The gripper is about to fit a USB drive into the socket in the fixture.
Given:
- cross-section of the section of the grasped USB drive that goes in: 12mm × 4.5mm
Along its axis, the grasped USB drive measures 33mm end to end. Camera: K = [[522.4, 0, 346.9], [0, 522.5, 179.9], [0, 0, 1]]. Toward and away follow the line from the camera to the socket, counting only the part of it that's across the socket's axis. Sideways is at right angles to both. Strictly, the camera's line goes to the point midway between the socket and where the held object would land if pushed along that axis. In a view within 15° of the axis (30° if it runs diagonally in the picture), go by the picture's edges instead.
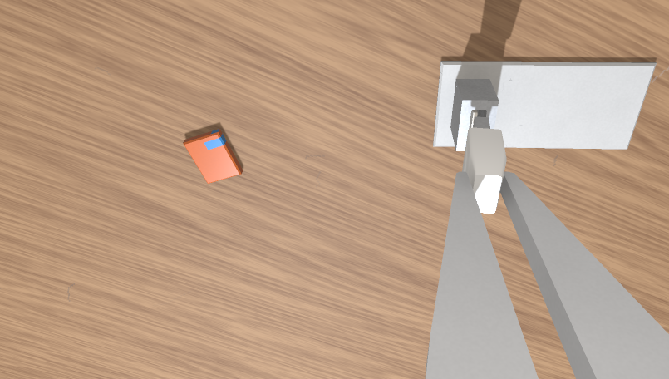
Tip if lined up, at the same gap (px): (479, 136)
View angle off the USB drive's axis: 29.2°
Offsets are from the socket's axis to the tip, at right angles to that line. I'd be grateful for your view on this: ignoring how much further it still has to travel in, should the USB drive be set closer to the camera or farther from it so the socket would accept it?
farther
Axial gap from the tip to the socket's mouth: 6 mm
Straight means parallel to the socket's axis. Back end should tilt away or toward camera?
away
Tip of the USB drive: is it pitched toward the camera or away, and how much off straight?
Away, 2.4°
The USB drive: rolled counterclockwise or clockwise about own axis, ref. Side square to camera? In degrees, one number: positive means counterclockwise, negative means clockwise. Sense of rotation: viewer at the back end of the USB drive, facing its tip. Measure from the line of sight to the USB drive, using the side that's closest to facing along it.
-13.1
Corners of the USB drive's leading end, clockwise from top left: (474, 116), (489, 117), (483, 150), (469, 149)
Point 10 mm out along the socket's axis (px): (481, 141)
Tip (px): (478, 133)
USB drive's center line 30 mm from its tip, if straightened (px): (496, 187)
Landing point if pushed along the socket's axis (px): (475, 123)
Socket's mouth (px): (476, 126)
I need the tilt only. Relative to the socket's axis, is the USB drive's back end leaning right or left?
Left
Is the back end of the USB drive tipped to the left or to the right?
left
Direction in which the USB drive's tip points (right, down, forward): [0.15, -0.56, 0.82]
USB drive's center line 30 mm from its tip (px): (484, 187)
